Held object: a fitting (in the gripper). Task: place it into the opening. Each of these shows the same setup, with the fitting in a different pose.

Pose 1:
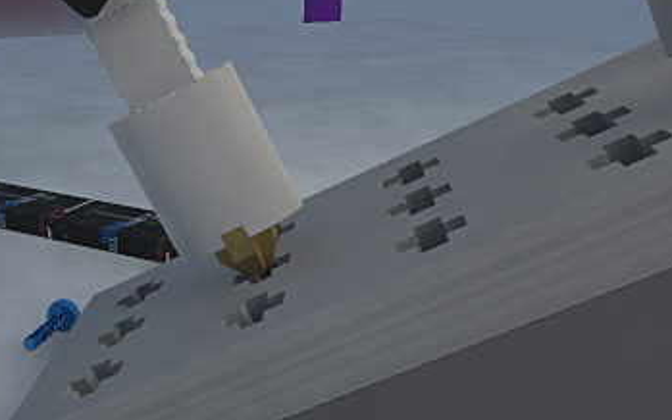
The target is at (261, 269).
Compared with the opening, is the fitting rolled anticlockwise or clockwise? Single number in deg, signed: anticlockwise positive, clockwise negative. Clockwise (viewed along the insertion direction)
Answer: 0
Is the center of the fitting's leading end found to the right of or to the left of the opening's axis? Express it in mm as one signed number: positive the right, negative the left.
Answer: 0
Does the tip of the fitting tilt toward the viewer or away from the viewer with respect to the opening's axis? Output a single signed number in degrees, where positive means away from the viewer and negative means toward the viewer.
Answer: 0
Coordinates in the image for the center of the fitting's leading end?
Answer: (260, 267)
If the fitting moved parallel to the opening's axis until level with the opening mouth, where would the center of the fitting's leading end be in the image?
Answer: (261, 269)
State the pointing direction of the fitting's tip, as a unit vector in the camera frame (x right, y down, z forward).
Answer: [0.45, 0.85, 0.27]

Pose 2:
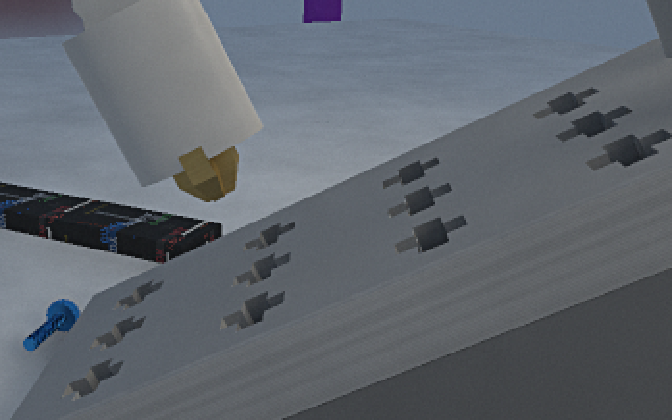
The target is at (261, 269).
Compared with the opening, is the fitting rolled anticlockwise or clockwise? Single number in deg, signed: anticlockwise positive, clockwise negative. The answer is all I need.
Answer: 0
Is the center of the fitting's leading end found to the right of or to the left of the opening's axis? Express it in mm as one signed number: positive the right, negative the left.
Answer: 0
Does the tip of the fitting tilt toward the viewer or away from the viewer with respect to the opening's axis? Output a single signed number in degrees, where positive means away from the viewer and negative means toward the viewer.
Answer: 0
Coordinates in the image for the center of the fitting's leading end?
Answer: (221, 194)
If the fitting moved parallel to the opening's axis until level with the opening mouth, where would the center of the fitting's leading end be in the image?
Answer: (261, 269)
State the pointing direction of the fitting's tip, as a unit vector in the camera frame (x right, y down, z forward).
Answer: [0.45, 0.85, 0.27]

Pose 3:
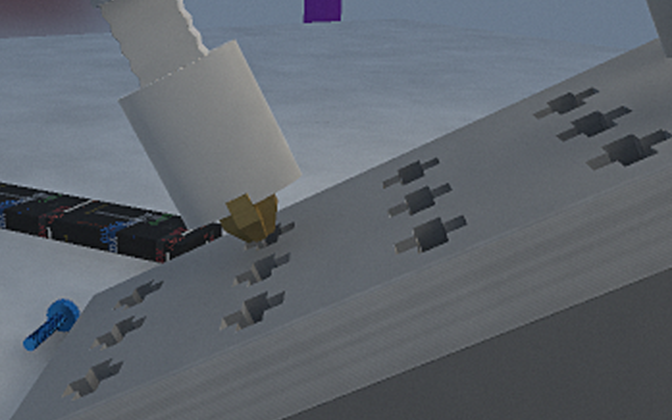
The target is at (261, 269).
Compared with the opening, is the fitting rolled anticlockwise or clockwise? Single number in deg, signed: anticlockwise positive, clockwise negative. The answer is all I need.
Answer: 2
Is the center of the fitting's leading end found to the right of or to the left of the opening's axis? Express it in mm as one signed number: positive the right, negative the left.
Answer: 4
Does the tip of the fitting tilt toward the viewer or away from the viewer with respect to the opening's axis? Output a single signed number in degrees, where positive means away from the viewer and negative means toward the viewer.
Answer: 0
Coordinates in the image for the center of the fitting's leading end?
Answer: (262, 235)
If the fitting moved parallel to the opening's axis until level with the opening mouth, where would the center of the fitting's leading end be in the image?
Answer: (268, 248)
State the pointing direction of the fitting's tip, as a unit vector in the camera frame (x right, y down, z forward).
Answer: [0.45, 0.85, 0.27]

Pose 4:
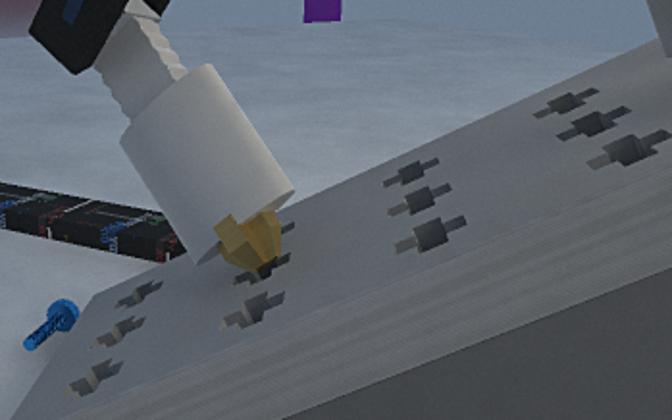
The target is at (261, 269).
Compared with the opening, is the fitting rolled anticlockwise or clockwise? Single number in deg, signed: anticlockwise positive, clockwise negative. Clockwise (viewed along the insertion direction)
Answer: -13
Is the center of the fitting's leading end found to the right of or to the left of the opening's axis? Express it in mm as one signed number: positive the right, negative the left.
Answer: 2
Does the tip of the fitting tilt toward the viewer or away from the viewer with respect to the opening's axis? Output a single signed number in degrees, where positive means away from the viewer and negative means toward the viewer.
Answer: -25
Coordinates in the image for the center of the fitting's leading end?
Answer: (267, 264)
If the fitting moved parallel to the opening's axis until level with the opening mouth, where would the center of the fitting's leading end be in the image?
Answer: (270, 270)
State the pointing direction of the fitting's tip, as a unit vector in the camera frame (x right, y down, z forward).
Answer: [0.54, 0.83, -0.17]

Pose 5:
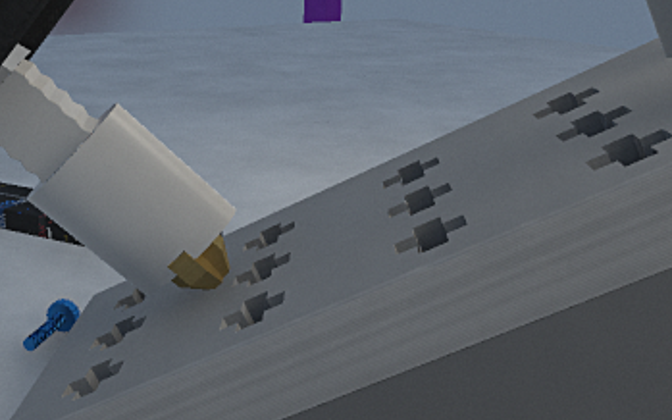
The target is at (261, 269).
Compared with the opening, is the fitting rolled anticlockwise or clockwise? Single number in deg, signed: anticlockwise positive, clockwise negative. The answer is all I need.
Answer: -2
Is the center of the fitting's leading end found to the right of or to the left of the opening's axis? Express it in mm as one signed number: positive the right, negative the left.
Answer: -9
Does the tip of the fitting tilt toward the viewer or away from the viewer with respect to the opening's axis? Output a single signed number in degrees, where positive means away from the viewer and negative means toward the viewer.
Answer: 4
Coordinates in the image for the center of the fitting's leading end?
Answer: (219, 278)
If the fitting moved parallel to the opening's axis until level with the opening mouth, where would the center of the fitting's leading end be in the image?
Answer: (223, 285)
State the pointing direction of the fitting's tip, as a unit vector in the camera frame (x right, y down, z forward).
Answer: [0.71, 0.63, 0.32]

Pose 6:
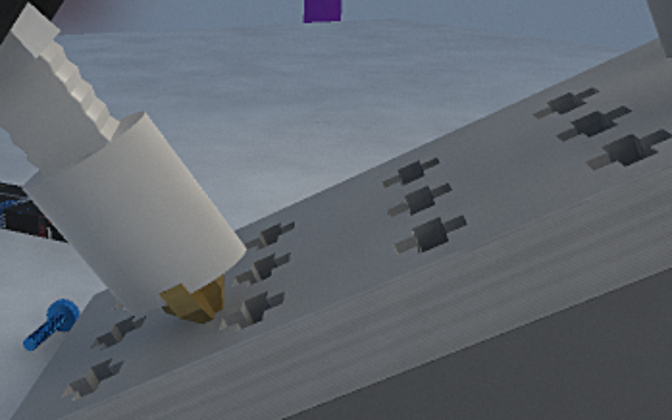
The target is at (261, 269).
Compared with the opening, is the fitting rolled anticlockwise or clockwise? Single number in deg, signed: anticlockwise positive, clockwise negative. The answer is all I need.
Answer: -7
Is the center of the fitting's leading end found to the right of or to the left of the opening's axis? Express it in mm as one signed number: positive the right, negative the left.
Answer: -14
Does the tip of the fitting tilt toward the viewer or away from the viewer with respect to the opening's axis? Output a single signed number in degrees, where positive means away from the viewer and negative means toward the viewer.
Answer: 9
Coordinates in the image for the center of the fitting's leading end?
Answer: (210, 311)
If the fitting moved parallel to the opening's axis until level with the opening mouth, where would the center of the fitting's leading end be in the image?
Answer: (212, 315)
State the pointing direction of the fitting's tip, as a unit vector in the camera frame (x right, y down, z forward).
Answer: [0.54, 0.73, 0.41]

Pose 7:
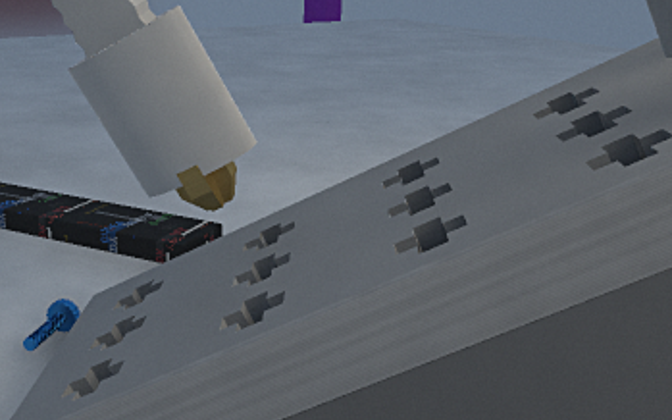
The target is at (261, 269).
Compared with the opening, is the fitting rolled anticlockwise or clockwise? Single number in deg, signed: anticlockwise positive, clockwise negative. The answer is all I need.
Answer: -9
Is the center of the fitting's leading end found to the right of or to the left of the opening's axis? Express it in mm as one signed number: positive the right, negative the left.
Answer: -1
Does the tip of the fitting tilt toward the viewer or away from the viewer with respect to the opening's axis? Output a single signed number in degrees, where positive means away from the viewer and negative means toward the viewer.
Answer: 3
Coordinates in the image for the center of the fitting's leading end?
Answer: (221, 203)
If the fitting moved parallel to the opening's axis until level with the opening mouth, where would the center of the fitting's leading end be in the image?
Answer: (250, 257)
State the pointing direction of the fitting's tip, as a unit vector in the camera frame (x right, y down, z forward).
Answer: [0.49, 0.81, 0.32]

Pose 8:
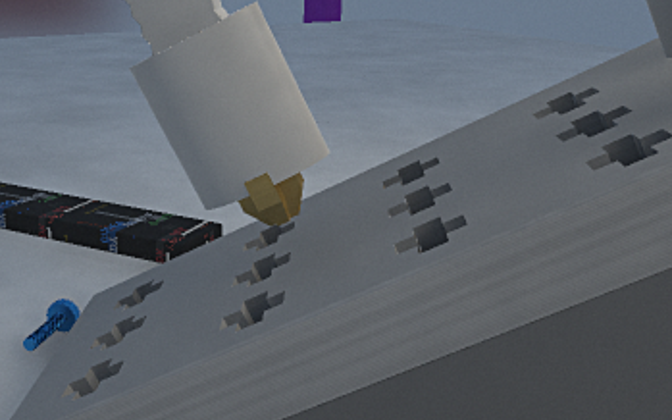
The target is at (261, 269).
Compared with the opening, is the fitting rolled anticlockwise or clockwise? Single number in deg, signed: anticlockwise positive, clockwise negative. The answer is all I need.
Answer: -3
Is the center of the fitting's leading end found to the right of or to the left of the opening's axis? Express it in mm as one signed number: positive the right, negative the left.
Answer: 10
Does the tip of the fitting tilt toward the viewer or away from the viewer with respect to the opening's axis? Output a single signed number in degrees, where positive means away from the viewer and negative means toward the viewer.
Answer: 0
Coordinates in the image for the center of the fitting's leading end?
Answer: (285, 218)
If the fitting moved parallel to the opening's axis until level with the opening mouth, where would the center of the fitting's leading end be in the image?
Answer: (303, 252)
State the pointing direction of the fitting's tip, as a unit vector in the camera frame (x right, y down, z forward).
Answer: [0.45, 0.85, 0.27]
